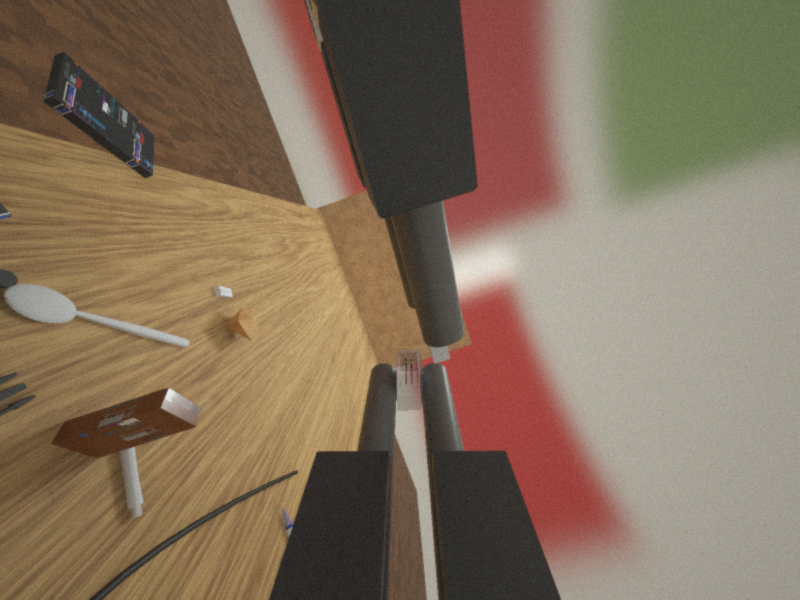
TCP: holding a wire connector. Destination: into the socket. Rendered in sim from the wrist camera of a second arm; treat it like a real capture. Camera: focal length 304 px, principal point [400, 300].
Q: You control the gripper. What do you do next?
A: Tilt the wire connector's back end 12° right and 6° away from the camera, pivoting on its tip. Roll it 11° clockwise, as seen from its back end. Shift the wire connector 13.9 mm left and 5.8 mm towards the camera. Then slide it straight in.
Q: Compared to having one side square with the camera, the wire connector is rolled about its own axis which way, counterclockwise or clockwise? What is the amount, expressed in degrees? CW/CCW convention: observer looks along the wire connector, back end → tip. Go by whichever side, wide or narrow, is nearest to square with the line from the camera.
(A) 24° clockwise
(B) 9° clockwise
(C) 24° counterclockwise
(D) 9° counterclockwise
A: D
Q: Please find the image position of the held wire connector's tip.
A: [438, 352]
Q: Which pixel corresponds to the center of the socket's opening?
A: [408, 361]
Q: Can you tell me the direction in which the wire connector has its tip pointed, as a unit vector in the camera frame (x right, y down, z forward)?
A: [0.24, 0.81, 0.54]
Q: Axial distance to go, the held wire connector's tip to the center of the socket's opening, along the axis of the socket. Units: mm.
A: 1.2 mm
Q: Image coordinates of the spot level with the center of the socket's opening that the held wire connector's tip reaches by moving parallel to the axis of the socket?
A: [438, 354]
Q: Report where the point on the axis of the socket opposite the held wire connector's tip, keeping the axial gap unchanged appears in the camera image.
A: [408, 359]
